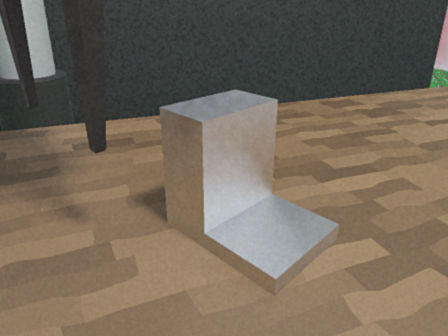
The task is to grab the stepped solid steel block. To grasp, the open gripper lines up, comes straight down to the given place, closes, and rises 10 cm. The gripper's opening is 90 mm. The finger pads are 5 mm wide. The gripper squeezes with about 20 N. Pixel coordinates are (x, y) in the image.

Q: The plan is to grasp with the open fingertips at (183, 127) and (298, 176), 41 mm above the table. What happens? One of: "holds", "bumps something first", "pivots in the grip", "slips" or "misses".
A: holds
